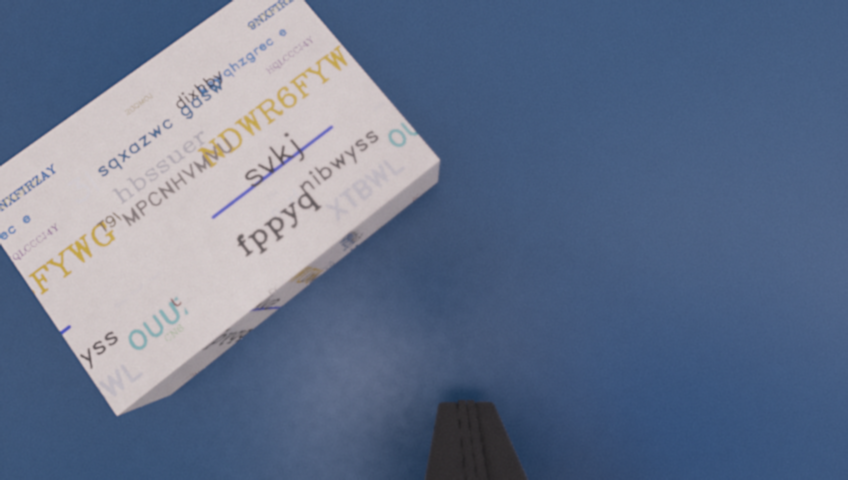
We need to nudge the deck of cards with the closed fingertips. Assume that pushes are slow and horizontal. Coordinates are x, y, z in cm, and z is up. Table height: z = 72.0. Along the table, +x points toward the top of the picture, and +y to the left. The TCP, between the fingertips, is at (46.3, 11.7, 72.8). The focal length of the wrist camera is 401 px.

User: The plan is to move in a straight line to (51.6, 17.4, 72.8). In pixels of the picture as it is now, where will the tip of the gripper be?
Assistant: (259, 214)

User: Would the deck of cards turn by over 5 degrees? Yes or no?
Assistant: No
